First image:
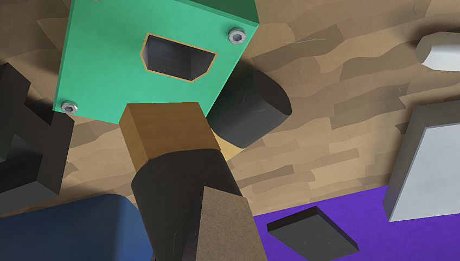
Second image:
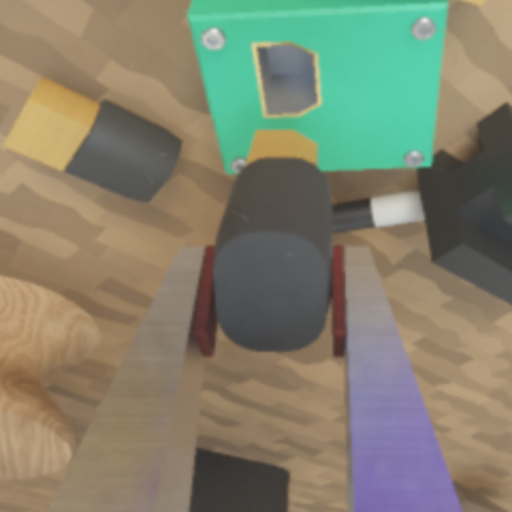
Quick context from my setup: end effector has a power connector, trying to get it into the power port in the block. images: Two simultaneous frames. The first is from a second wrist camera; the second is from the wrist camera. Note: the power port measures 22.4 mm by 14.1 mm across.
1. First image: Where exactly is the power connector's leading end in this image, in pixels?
(156, 117)

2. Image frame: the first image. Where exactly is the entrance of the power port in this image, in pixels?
(176, 60)

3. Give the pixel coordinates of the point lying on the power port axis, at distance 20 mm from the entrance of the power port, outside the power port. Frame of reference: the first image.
(176, 104)

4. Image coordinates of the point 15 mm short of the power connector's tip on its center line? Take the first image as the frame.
(174, 161)

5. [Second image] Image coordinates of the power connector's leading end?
(287, 174)

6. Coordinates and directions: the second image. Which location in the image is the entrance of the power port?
(288, 81)

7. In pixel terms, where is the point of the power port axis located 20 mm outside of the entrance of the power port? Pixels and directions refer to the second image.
(285, 135)

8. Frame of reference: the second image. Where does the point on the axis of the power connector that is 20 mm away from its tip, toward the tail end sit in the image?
(281, 218)

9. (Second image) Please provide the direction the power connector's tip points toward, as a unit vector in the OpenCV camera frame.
[0.01, -0.36, 0.93]

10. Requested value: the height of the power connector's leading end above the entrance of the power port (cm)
2.68 cm

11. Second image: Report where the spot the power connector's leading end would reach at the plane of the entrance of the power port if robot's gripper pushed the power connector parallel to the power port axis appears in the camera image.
(292, 98)

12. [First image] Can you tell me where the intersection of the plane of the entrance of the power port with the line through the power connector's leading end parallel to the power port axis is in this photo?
(158, 56)

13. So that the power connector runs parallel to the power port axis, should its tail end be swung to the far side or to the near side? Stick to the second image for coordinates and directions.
far side

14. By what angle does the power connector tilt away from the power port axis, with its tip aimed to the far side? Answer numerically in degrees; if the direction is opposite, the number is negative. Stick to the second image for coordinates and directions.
21

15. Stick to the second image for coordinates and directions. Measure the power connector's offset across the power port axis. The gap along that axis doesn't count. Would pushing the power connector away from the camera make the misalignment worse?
Yes

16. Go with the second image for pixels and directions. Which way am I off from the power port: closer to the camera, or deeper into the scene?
Deeper into the scene.

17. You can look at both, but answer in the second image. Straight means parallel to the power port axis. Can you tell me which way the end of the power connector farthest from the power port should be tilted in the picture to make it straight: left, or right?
Right

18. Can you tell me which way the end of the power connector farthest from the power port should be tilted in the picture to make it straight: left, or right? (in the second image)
Right

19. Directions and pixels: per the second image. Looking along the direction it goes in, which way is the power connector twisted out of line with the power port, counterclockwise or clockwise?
It's twisted 3° clockwise out of line.

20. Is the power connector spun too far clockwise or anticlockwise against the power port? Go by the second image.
clockwise

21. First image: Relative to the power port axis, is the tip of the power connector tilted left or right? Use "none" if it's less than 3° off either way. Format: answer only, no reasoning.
left

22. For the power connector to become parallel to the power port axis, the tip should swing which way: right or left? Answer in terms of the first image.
right

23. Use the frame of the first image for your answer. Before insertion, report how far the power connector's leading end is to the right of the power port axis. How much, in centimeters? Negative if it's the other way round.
-0.57

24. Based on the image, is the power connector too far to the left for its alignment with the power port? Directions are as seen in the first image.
Yes

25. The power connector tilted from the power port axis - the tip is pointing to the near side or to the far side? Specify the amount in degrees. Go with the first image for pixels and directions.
near side, 7°

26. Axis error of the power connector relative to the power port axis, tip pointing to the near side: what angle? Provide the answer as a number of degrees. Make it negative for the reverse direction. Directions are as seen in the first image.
7
